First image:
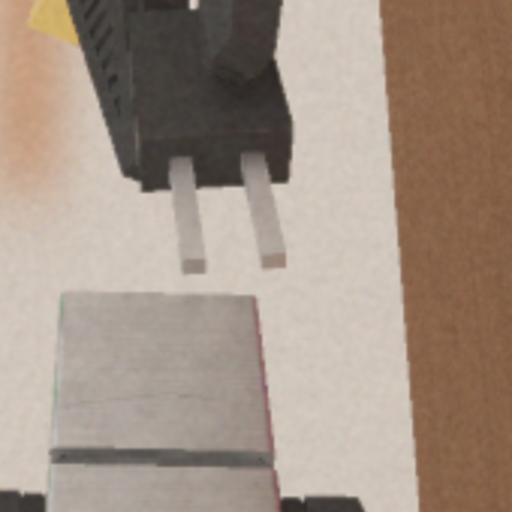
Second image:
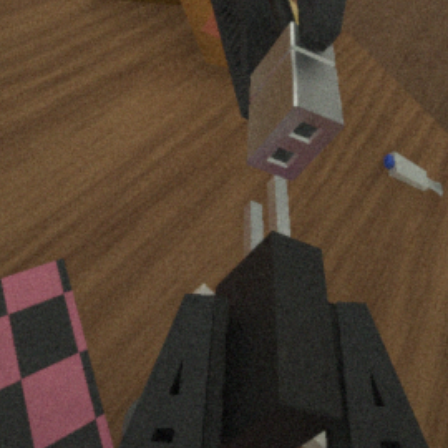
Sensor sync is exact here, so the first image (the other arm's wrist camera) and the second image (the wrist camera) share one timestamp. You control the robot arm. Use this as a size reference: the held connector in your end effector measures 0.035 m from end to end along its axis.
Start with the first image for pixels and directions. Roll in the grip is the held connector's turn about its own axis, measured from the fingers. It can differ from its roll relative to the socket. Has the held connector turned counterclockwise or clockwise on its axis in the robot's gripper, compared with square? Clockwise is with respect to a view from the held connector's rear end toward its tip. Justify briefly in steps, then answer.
Across its tip, its midline runs from (182, 267) to (286, 260)
Square in the fingers, that would run from (188, 250) to (278, 277)
So it's rolled about 29° clockwise
Final answer: clockwise
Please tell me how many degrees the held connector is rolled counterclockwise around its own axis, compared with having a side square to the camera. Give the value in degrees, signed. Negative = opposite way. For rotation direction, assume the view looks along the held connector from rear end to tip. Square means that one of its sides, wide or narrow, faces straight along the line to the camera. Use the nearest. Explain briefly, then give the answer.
Across its tip, its midline runs from (182, 267) to (286, 260)
Square to the camera, that would run from (182, 272) to (286, 255)
So it's rolled about 8° counterclockwise
Final answer: 8
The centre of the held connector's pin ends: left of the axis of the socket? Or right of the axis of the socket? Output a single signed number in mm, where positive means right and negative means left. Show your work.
Tip at (234, 264), socket at (156, 326)
Gap along the axis ≈ 5.9 mm
Pushed straight in, it lands at (239, 317)
Its miss has a component of 83.4 px right
Scale that way ≈ 10.56 px/mm
Offset = 83.4 / 10.56 = 7.9 mm
Final answer: 7.9
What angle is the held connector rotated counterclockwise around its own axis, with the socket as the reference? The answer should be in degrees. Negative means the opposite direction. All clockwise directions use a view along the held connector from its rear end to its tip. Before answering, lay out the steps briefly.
Across its tip, its midline runs from (182, 267) to (286, 260)
Matched to the socket, that would run from (182, 265) to (285, 262)
So it's rolled about 3° clockwise
Final answer: -3
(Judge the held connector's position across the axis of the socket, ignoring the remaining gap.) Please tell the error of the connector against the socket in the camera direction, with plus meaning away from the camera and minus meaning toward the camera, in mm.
-0.9 mm
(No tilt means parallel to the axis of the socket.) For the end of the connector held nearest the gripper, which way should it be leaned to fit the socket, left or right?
right
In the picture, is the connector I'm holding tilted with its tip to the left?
No
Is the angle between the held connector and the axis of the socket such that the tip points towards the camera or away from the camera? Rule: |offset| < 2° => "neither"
neither
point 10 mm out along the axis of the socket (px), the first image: (154, 238)
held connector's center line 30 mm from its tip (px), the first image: (197, 59)
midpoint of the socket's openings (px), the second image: (293, 145)
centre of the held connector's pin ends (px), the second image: (264, 193)
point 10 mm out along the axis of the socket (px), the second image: (295, 195)
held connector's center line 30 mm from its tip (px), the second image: (271, 392)
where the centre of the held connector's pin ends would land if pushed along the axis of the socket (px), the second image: (265, 166)
